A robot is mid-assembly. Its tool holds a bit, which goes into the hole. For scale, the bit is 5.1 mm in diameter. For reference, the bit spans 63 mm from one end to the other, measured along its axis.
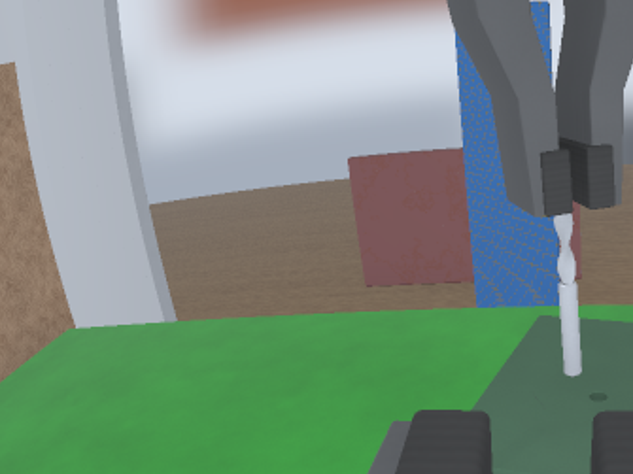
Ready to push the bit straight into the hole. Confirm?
No. Shift the bit 7.4 mm to the right and 2.5 mm further from the camera. Then push it straight in.
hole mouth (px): (598, 396)
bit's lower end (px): (573, 373)
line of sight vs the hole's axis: 59°
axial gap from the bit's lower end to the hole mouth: 9.7 mm
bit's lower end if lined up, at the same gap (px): (598, 368)
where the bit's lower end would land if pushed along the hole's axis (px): (573, 401)
